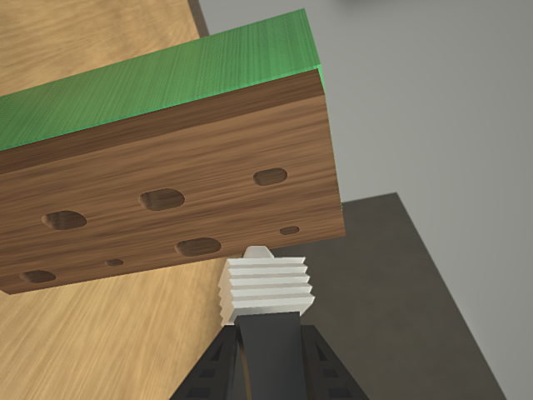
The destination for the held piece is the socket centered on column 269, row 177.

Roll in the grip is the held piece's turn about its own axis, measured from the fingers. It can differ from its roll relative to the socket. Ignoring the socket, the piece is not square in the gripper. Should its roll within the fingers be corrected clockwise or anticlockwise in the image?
Anticlockwise

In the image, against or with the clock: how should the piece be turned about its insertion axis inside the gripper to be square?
against the clock

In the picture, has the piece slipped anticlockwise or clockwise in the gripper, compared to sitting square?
clockwise

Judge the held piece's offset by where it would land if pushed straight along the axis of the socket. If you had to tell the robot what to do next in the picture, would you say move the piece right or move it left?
I'd say move it right.

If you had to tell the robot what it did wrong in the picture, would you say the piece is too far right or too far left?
I'd say it's too far left.

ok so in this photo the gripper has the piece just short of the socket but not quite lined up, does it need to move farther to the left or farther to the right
farther to the right

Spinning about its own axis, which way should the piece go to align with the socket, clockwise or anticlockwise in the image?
It should go anticlockwise.

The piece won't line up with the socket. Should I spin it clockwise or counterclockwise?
Spin it 29° counterclockwise.

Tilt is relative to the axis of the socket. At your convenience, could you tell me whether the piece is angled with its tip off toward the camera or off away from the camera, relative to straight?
Toward

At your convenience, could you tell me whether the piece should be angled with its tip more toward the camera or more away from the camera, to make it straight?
Away

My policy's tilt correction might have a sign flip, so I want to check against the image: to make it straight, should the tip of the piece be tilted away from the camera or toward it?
The tip should be tilted away from the camera.

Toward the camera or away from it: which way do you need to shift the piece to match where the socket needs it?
Toward

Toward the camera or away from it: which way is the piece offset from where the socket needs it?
Away

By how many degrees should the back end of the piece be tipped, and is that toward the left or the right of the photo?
6°, toward the left.
